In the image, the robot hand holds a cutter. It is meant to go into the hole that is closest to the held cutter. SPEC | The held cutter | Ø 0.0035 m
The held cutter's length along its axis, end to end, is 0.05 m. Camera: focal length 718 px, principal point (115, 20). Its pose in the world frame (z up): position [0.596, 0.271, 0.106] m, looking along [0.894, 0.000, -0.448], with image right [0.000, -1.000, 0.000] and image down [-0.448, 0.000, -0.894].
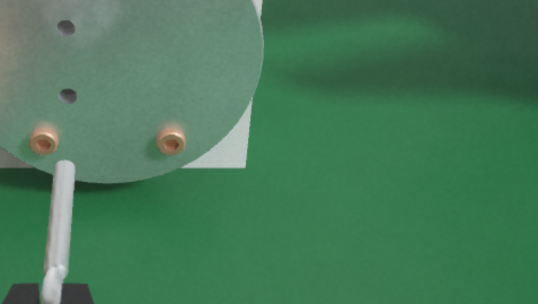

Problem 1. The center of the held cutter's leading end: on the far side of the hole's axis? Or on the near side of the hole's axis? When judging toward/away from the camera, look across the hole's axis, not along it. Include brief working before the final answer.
Leading end at (64, 166), hole at (68, 96)
Gap along the axis ≈ 25.5 mm
Pushed straight in, it lands at (72, 86)
Its miss has a component of 10.6 px to the near side
Scale that way ≈ 4.23 px/mm
Offset = 10.6 / 4.23 = 2.5 mm
Final answer: near side

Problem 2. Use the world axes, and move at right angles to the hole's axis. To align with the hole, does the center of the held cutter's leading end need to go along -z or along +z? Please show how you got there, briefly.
Move right ≈ -0.8 mm, along [0.00, -0.99, -0.11]
Move to the far side ≈ 2.5 mm, along [0.00, 0.11, -0.99]
z: -0.8 × -0.11 + 2.5 × -0.99 = -2.4 mm
Final answer: -z

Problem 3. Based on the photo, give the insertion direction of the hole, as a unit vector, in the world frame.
[1.00, 0.00, 0.00]

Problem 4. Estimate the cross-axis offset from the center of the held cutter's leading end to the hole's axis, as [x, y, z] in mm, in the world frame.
[0.0, 1.0, -2.4]

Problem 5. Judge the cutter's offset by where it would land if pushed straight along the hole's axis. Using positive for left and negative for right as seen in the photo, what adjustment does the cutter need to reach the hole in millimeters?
+0.8 mm

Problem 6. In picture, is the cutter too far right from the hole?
Yes

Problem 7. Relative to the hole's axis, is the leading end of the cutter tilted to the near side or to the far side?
near side

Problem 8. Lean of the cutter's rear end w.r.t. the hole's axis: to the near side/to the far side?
far side

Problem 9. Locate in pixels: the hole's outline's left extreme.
(58, 95)

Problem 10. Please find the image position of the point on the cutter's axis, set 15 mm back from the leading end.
(59, 233)

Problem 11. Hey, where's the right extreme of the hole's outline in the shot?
(77, 97)

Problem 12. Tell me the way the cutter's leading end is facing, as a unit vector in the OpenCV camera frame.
[0.00, -0.49, 0.87]

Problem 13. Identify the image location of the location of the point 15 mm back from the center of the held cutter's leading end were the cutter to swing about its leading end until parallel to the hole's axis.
(58, 230)
